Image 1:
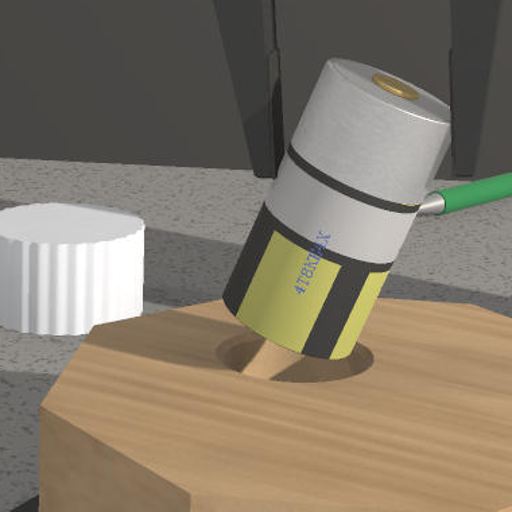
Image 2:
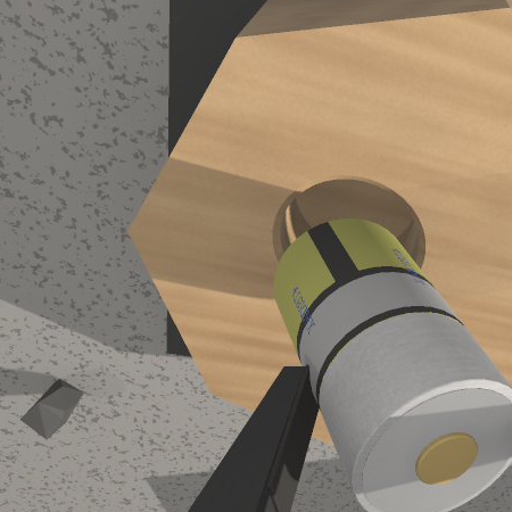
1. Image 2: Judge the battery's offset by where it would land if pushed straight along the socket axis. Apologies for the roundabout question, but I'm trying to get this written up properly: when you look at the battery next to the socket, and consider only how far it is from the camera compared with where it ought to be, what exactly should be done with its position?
Move it closer to the camera
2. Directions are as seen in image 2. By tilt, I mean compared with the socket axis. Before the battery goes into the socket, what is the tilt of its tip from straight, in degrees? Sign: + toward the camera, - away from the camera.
-6°
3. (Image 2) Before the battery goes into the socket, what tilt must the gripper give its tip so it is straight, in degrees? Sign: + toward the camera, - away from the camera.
+6°
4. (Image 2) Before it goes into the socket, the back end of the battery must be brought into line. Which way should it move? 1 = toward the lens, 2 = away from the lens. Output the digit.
2
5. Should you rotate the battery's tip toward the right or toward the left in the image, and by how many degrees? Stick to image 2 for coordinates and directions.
Toward the right, 20°
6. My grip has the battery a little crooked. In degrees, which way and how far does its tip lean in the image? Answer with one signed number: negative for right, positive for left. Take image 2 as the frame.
20°
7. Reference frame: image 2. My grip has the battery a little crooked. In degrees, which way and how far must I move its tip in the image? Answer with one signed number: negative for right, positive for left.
-20°
